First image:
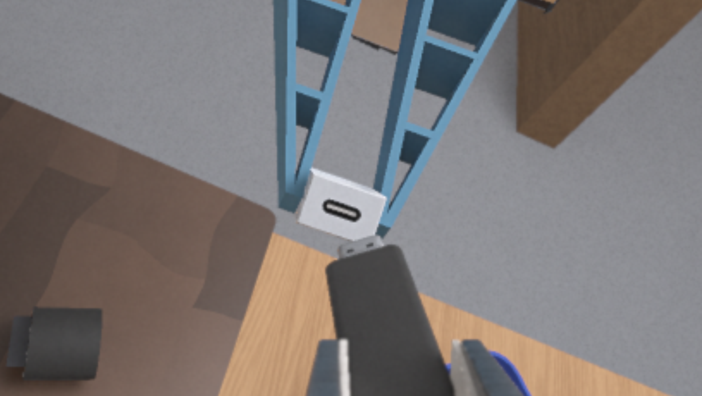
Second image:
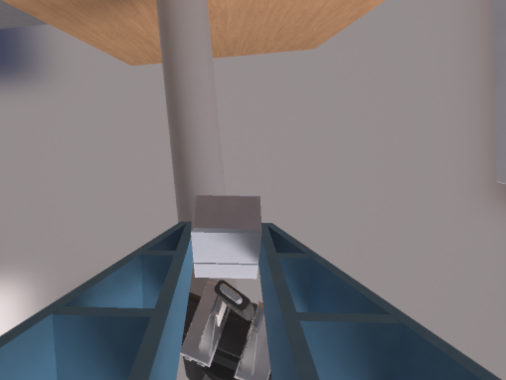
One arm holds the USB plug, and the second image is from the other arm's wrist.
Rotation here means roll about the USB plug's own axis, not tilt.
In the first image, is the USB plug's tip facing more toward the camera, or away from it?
away

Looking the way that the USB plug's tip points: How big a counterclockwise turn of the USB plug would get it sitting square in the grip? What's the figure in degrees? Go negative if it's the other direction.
-15

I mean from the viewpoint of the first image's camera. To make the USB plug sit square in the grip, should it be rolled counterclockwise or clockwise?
clockwise

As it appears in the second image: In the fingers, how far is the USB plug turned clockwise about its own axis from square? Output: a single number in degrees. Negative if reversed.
15

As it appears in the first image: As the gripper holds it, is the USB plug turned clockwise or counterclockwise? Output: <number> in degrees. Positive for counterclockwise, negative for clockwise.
15
